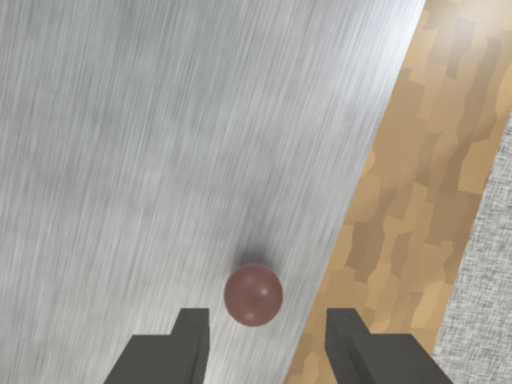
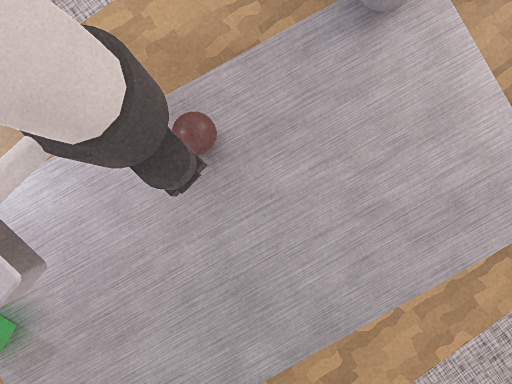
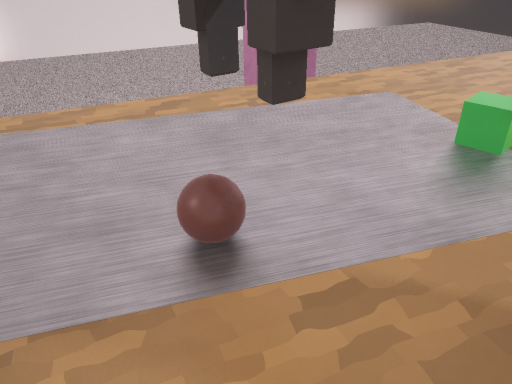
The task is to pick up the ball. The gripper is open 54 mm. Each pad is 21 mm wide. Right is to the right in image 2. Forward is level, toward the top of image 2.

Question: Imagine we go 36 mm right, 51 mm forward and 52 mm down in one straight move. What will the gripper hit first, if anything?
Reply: Nothing
